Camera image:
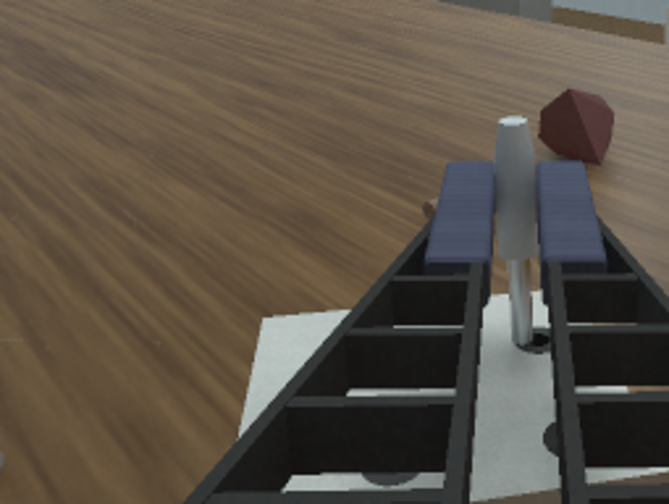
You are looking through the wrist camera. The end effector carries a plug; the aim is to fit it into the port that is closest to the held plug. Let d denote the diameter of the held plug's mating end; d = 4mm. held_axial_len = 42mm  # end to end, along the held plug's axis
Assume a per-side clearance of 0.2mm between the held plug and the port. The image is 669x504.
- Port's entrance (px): (538, 340)
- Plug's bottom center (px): (522, 341)
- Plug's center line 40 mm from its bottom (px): (513, 131)
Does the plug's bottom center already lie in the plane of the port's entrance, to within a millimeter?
Yes
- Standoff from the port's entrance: 0.2 mm
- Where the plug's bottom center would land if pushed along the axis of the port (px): (522, 342)
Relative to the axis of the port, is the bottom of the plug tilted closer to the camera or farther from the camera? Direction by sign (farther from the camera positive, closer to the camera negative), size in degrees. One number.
0
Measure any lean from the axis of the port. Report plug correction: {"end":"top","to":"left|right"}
{"end":"top","to":"right"}
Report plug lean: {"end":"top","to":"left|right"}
{"end":"top","to":"left"}
